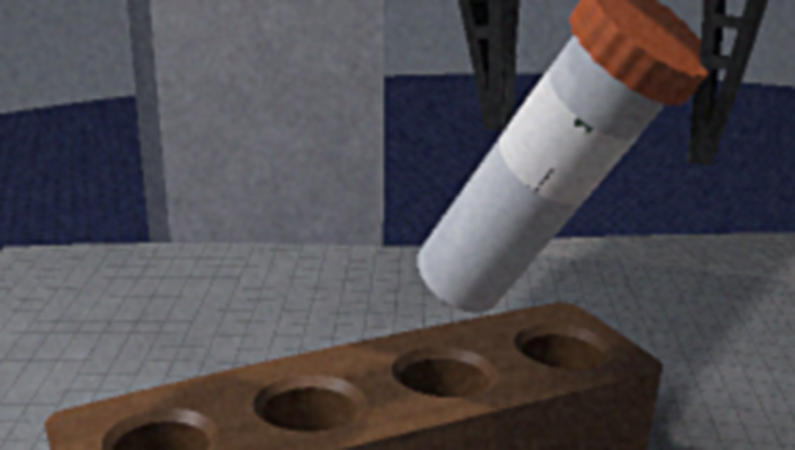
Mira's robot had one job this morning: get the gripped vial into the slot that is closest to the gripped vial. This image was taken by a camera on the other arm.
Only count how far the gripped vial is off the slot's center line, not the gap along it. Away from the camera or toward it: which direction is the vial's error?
Toward the camera.
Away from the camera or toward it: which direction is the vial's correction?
Away from the camera.
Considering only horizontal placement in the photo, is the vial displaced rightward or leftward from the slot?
It's displaced rightward.
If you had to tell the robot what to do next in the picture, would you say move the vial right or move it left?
I'd say move it left.
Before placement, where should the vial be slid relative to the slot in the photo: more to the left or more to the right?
It should be slid more to the left.
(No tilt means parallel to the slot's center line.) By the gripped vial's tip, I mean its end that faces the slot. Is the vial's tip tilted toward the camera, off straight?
No.
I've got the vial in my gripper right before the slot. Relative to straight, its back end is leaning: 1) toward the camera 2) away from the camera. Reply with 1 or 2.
1
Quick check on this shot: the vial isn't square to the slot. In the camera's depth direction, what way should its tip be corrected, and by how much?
Toward the camera, 22°
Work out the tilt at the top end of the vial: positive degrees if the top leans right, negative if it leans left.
+26°
